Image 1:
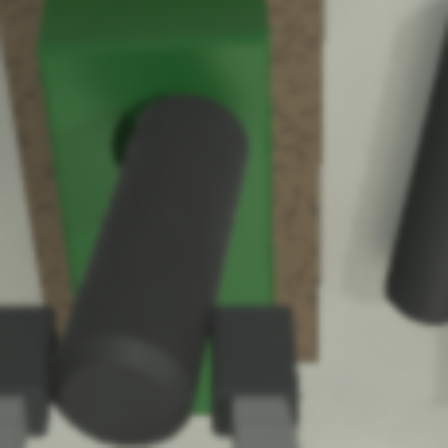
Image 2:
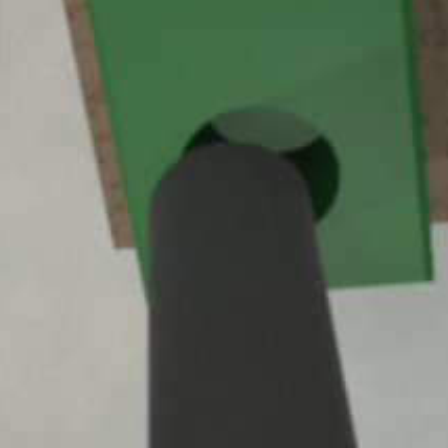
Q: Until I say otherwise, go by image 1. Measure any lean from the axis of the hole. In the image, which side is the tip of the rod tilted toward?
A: Right
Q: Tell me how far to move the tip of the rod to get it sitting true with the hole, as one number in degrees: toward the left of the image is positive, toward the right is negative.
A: 9°
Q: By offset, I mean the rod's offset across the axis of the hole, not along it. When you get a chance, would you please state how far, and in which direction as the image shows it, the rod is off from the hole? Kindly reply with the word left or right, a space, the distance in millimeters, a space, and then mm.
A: right 3.3 mm
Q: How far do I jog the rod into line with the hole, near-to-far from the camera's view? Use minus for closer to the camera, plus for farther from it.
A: +2.0 mm
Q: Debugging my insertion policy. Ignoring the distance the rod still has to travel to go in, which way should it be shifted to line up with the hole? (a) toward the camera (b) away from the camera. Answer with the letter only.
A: b
